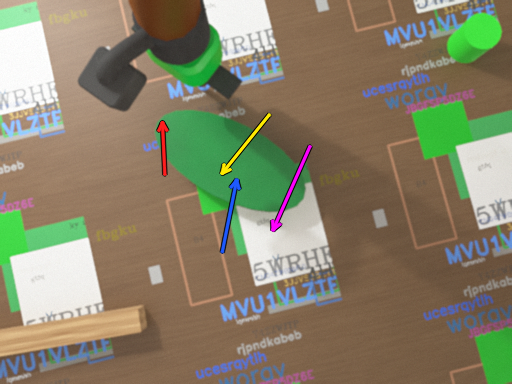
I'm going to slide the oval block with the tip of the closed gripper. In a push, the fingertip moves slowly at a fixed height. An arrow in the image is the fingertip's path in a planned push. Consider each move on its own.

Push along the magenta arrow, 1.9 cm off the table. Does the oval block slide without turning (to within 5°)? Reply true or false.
false

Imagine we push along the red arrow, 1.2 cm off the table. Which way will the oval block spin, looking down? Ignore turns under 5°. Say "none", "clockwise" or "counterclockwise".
clockwise
